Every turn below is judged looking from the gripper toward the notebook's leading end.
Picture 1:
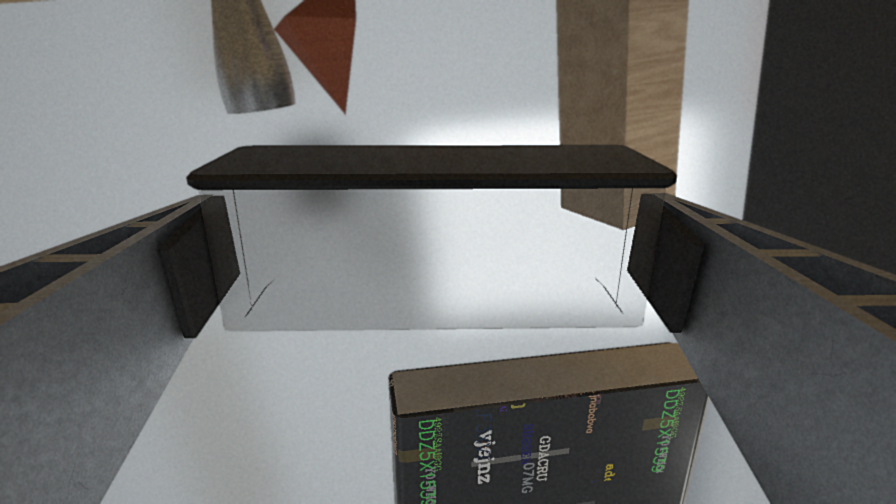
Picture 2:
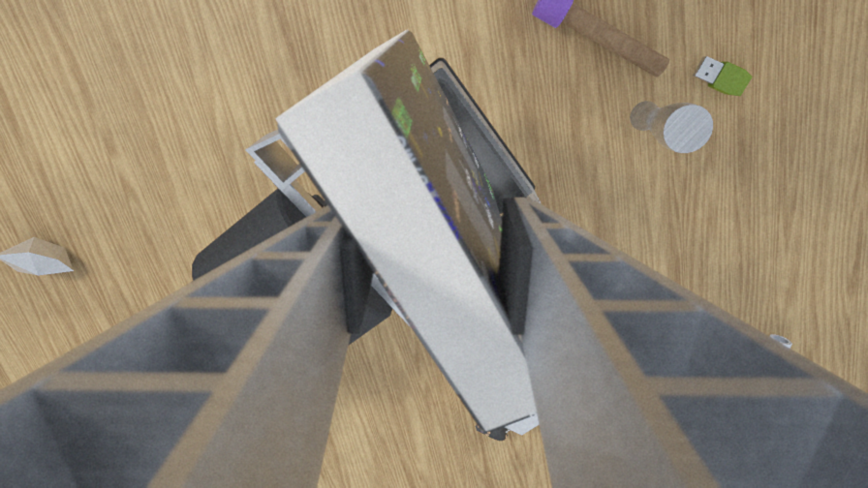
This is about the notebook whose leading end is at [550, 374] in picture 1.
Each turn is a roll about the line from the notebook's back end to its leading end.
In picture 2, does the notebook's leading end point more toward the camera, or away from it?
Away
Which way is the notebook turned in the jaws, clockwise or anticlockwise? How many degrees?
29 degrees anticlockwise
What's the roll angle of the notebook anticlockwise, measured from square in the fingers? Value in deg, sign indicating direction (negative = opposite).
29
